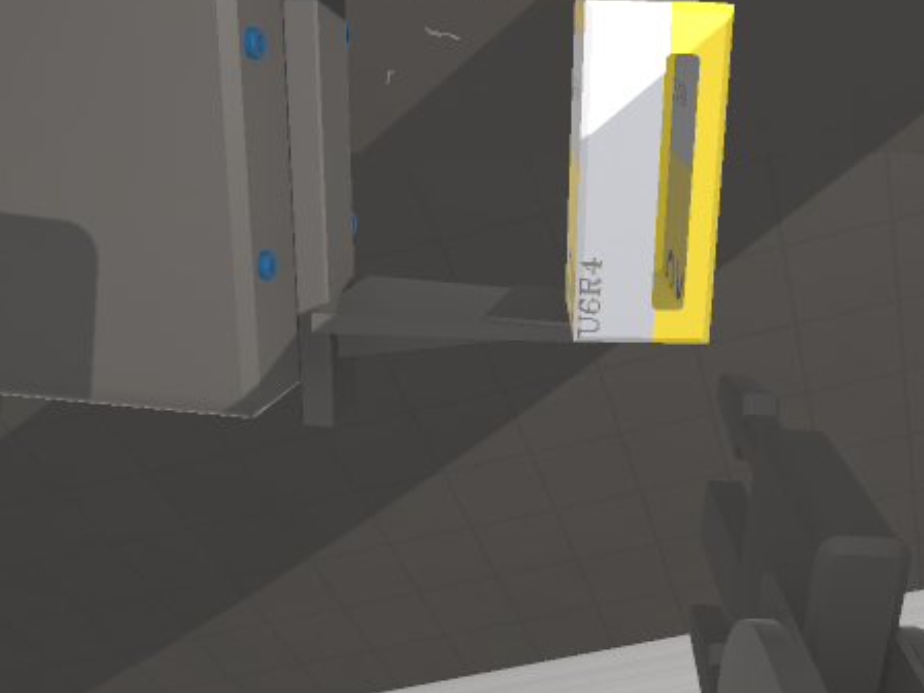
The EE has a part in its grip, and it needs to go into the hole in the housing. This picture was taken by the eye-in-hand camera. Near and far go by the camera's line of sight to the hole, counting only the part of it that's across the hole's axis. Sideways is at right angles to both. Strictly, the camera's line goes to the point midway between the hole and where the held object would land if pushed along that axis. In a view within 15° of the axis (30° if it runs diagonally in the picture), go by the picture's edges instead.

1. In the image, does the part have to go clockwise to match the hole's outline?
No.

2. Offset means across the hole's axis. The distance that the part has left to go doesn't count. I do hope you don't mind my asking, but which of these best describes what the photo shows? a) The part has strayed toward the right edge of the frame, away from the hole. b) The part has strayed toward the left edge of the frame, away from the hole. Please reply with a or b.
b

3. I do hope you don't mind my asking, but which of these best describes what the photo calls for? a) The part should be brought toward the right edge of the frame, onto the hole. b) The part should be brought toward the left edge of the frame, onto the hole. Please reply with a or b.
a

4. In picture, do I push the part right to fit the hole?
Yes

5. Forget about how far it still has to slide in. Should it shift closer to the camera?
Yes

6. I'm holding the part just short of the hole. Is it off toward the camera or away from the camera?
It's off away from the camera.

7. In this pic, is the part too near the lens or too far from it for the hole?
Too far
